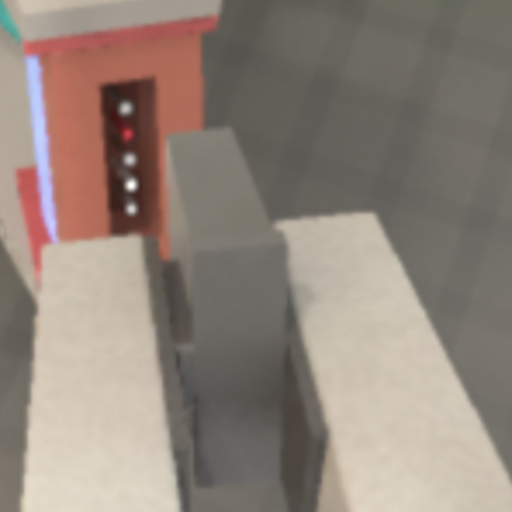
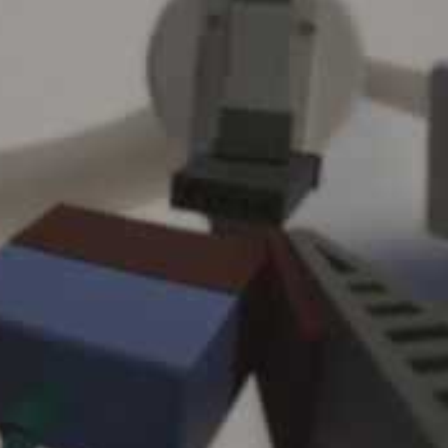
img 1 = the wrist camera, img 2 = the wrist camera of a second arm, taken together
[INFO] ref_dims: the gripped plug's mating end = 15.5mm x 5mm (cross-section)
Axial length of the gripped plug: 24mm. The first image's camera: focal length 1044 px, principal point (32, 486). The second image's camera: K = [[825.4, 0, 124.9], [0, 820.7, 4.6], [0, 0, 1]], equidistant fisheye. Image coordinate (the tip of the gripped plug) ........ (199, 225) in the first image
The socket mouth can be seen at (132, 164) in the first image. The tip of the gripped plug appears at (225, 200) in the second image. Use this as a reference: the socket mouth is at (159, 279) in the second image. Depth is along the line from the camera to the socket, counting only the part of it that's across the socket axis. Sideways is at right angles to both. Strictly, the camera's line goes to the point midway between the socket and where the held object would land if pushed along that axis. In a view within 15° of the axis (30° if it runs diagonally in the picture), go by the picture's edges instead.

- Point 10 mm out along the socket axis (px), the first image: (154, 197)
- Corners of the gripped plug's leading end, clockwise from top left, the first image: (164, 132), (230, 126), (230, 308), (171, 313)
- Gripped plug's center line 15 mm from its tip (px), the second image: (253, 176)
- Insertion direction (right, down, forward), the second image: [-0.42, 0.17, -0.89]
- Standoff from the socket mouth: 0.020 m
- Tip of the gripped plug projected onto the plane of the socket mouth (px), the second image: (166, 270)
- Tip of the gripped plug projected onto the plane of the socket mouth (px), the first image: (146, 154)
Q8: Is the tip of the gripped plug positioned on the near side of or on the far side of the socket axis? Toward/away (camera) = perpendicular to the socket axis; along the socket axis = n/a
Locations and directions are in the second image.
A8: Near side
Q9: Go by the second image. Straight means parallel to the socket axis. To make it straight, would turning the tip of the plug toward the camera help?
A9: No
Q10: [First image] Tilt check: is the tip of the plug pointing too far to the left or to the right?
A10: right
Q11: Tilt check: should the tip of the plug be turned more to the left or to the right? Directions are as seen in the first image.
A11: left
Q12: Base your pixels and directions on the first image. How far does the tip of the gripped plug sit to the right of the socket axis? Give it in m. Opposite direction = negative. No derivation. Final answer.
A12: 0.001
